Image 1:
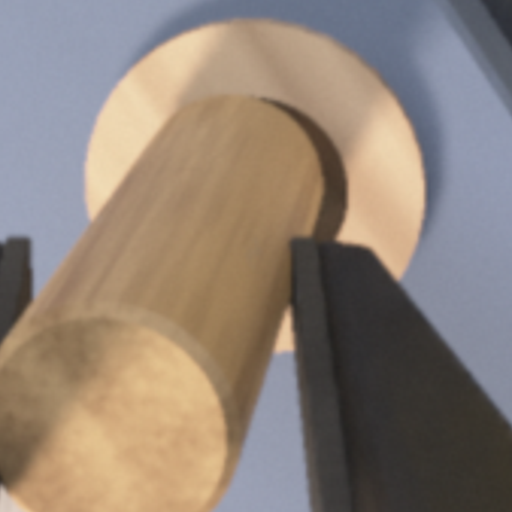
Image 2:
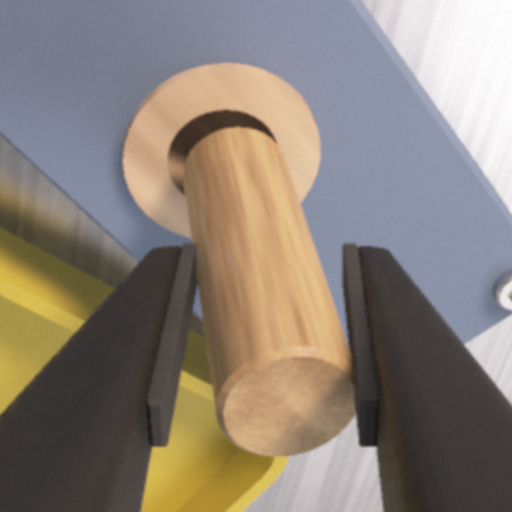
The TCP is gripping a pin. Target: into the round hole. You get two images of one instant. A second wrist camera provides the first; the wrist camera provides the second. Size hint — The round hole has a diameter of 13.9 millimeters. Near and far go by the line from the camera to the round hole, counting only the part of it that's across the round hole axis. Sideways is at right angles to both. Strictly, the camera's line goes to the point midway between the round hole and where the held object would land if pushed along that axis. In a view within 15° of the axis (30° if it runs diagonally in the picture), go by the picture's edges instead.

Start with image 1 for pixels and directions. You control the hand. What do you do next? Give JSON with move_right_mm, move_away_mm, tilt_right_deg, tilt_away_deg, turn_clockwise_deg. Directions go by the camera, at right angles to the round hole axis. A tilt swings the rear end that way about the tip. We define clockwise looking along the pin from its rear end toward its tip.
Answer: {"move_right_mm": 1.6, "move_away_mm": 0.5, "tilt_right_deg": -1, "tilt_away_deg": -1, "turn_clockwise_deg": 0}
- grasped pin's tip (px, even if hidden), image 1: (233, 180)
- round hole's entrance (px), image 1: (252, 191)
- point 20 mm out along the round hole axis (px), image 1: (206, 284)
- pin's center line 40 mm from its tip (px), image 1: (110, 422)
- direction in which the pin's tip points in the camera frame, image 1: [0.17, -0.26, 0.95]
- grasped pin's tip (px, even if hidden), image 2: (234, 171)
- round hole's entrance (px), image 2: (223, 159)
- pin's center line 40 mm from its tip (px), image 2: (288, 398)
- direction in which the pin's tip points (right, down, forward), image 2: [-0.17, -0.51, 0.84]
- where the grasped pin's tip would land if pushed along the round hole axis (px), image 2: (233, 166)
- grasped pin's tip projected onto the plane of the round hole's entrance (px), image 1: (235, 175)
